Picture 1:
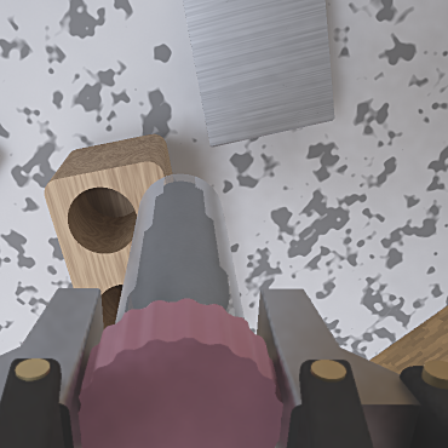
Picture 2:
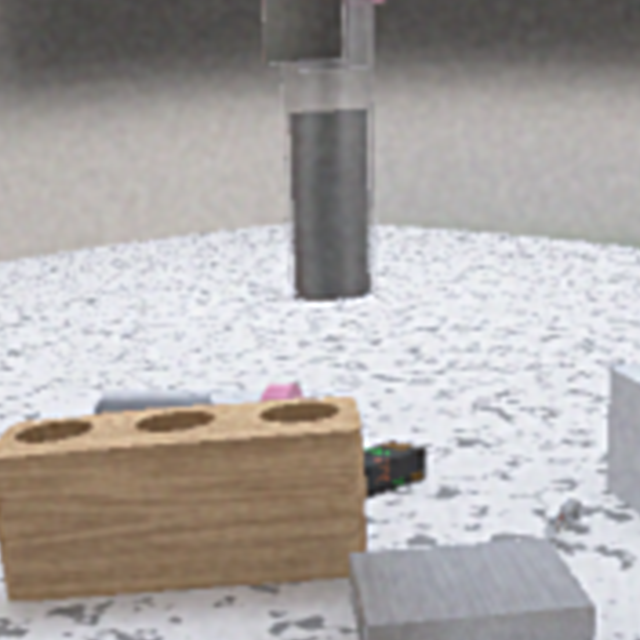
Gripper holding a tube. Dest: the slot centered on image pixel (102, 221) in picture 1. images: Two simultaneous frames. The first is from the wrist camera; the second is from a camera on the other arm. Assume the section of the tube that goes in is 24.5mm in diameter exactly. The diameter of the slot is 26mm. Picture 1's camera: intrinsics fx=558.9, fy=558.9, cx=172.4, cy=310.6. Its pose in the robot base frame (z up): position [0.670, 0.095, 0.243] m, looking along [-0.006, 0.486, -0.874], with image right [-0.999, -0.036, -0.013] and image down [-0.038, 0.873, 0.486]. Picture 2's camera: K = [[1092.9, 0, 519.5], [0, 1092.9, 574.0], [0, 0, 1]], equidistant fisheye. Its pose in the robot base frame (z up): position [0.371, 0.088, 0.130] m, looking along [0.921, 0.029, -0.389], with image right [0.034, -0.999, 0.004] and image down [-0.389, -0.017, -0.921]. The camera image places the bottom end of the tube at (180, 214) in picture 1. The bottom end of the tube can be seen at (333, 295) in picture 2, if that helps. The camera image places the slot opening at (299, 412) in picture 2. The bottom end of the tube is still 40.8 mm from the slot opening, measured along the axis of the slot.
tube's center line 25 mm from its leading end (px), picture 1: (180, 247)
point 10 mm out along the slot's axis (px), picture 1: (99, 231)
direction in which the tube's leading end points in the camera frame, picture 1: [0.01, -0.49, 0.87]
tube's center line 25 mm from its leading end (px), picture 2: (330, 205)
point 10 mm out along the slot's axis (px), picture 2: (298, 381)
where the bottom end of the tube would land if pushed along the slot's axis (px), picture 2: (339, 436)
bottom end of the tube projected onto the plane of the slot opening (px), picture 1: (180, 176)
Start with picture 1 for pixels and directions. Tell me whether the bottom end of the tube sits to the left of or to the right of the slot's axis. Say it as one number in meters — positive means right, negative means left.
0.0244
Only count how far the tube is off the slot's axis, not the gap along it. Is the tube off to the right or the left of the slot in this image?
The right
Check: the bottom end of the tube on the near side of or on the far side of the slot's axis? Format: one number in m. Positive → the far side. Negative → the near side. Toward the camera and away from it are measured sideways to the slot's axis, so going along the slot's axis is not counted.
-0.0229
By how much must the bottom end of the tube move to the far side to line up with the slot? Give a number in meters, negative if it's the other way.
0.0229
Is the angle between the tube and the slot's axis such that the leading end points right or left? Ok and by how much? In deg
0.0 deg
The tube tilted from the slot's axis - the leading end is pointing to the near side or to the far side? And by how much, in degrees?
0.0 deg
